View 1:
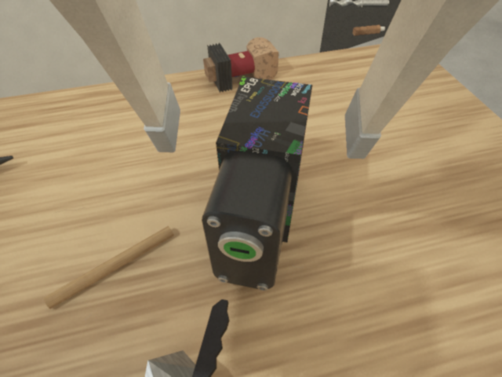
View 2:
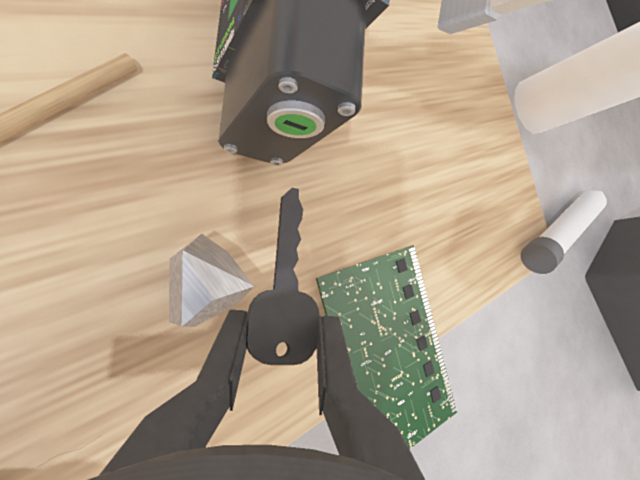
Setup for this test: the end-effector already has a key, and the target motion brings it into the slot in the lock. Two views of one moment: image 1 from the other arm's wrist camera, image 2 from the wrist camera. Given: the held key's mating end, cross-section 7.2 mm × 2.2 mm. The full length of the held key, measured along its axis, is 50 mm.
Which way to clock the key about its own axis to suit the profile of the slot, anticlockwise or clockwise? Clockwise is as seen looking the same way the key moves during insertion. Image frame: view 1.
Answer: clockwise
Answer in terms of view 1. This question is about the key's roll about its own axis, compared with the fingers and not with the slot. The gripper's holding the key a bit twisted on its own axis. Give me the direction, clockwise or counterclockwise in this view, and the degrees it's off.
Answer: Clockwise, 19°
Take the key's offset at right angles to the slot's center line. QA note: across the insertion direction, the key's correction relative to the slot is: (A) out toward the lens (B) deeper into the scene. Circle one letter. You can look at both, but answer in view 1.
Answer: B
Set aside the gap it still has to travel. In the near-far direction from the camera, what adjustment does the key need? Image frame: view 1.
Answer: Move it farther from the camera.
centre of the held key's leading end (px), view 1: (225, 300)
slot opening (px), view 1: (239, 250)
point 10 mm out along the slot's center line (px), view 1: (233, 273)
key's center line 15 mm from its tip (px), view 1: (213, 346)
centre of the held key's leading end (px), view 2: (294, 189)
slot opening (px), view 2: (295, 125)
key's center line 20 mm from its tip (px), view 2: (289, 255)
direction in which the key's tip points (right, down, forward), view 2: [0.07, -0.98, 0.17]
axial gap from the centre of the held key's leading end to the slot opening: 21.5 mm
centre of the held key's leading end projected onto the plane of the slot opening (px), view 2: (299, 121)
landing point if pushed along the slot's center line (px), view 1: (239, 247)
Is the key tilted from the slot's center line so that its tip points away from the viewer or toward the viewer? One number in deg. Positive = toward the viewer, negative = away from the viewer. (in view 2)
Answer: 0
